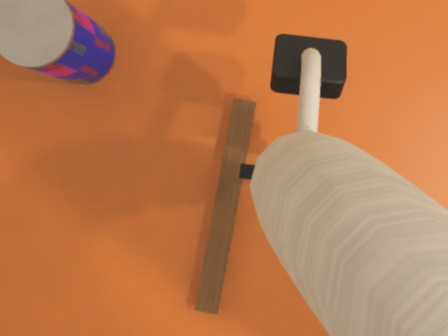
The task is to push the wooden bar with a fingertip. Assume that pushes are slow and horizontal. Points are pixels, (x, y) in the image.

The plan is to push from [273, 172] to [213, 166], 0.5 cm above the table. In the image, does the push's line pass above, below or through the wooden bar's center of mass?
Above it

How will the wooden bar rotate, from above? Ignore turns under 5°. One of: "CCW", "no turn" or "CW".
CCW
